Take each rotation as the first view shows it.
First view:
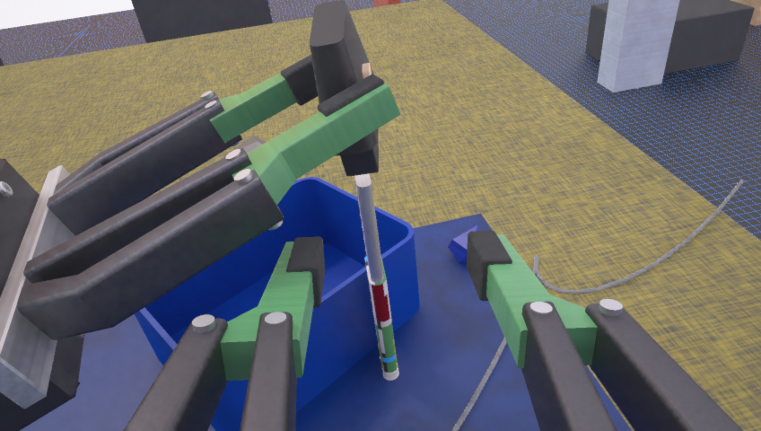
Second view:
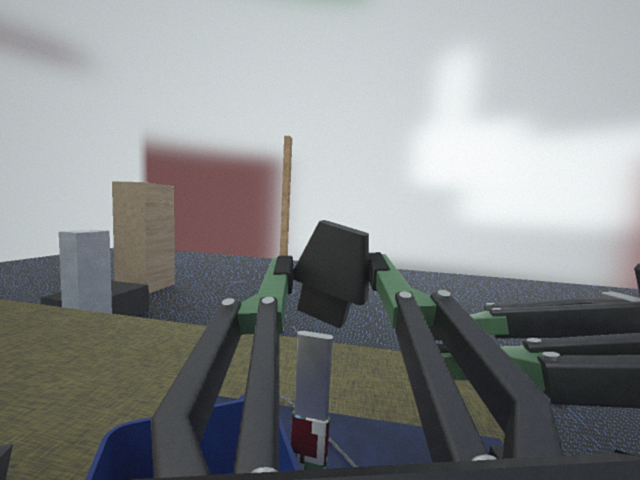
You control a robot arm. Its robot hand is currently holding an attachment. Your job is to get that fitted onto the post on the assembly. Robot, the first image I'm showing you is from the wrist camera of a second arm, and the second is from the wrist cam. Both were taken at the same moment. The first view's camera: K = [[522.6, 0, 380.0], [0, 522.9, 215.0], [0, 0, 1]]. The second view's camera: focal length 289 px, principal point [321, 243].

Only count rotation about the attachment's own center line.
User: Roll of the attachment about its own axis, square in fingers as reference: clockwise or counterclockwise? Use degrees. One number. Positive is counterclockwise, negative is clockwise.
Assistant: -26
